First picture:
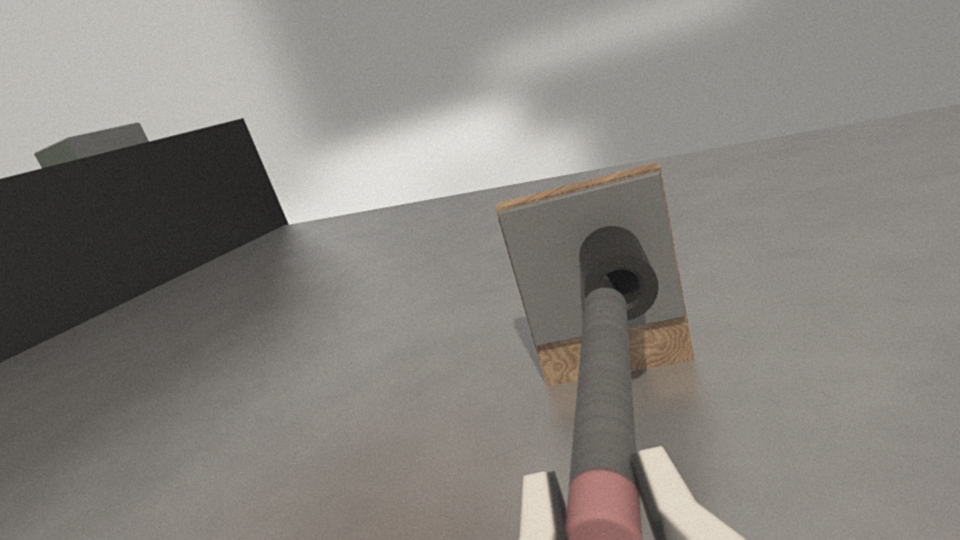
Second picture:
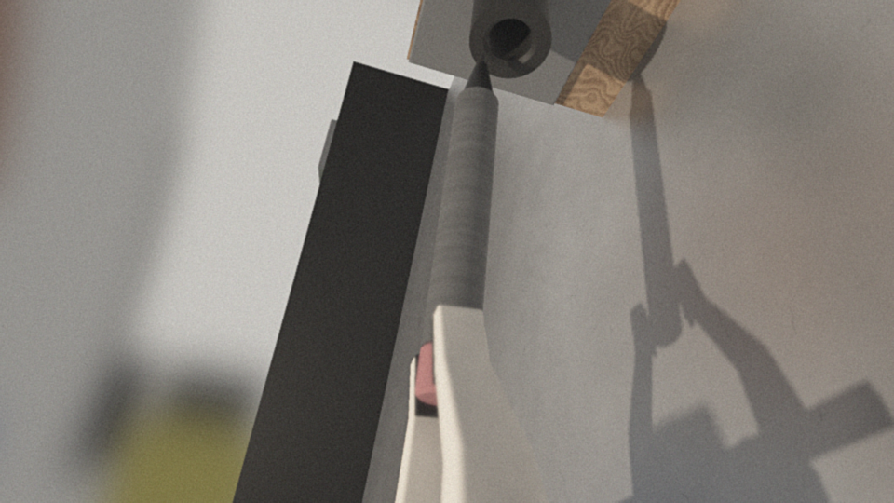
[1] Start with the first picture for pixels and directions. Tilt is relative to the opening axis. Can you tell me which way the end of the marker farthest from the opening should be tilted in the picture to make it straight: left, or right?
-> Right
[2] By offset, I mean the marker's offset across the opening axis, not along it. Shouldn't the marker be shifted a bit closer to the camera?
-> No
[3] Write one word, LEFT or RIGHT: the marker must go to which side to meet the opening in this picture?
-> RIGHT
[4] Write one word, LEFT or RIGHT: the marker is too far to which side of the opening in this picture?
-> LEFT
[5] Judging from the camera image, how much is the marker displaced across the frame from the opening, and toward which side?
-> 5 mm toward the left
